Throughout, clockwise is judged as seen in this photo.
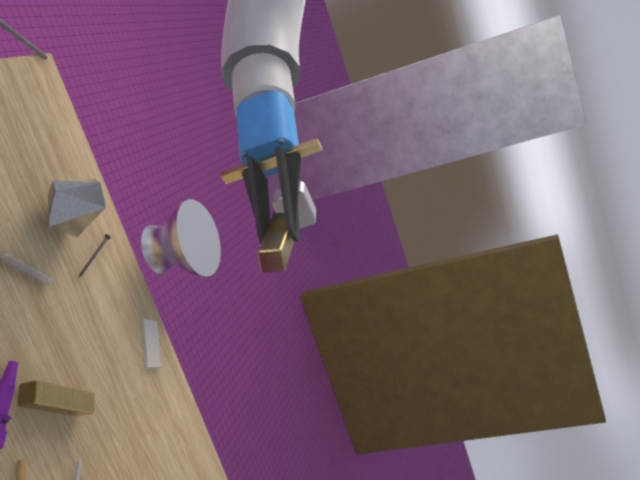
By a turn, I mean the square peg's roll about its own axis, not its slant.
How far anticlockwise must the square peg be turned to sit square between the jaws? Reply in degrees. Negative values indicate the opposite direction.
13.0

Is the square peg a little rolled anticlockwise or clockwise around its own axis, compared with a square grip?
Clockwise
